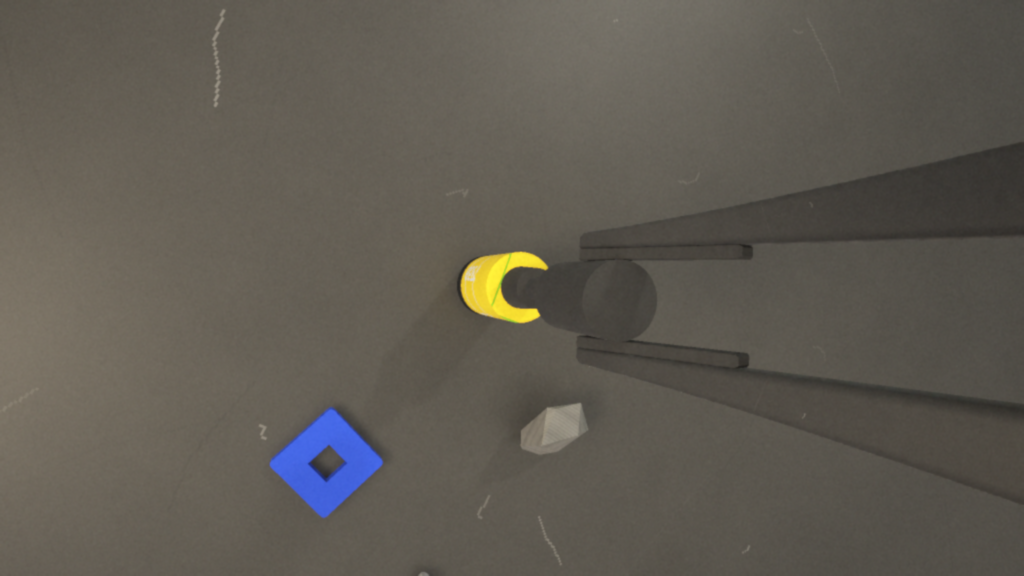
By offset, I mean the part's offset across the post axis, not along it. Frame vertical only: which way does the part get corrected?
Toward the top
